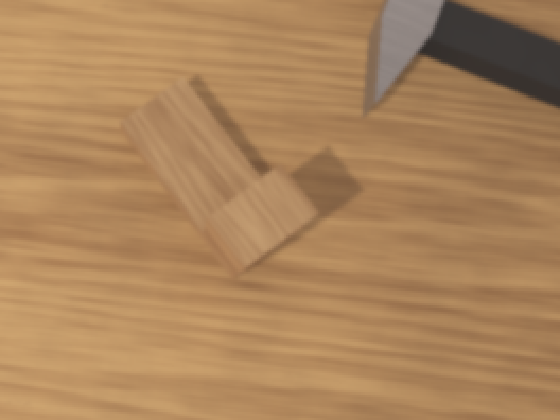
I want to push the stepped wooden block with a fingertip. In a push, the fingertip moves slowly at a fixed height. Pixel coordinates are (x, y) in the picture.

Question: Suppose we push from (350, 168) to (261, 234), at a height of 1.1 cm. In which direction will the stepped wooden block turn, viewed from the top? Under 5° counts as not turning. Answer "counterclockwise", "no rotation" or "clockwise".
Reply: clockwise

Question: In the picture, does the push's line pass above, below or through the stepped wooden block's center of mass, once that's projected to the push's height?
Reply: Below it

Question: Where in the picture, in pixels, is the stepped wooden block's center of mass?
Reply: (226, 196)

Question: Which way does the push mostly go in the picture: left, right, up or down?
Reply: left
